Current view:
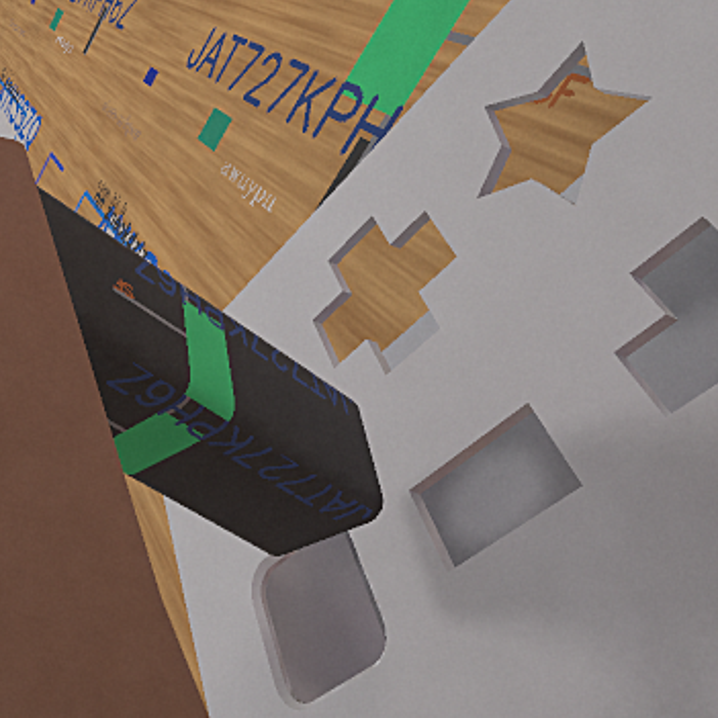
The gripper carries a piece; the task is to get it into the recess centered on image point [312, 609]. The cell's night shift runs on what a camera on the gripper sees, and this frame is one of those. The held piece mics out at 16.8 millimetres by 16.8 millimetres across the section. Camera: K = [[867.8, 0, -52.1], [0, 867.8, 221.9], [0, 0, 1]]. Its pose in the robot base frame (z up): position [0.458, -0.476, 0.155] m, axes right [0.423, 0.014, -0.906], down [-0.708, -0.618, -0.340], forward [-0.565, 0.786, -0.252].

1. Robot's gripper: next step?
Tilt the piece's rear end 9.4 deg toward the bottom of the picture and 8.0 deg away from the viewer, pivoting on its tip. Turn it 7.0 deg anticlockwise, as seen from its rear end. Move the piece 16.3 mm toward the bottom of the picture and 15.4 mm away from the viewer. Then push it straight in.

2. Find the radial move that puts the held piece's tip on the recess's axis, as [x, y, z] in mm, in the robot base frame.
[-22.3, -2.4, 0.0]

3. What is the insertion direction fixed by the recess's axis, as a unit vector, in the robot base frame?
[0.00, 0.00, -1.00]

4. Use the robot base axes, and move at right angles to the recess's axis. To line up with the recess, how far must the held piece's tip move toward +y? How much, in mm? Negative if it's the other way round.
-2.4

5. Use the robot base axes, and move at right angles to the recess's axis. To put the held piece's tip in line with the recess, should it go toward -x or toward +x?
-x

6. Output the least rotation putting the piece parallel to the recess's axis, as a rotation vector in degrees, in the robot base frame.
[2, -12, 0]
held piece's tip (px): (310, 476)
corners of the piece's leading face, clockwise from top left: (247, 444), (354, 392), (388, 515), (265, 562)
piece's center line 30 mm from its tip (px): (136, 368)
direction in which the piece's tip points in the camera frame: [0.80, 0.50, 0.34]
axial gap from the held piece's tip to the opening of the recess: 17.7 mm
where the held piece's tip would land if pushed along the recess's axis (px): (420, 512)
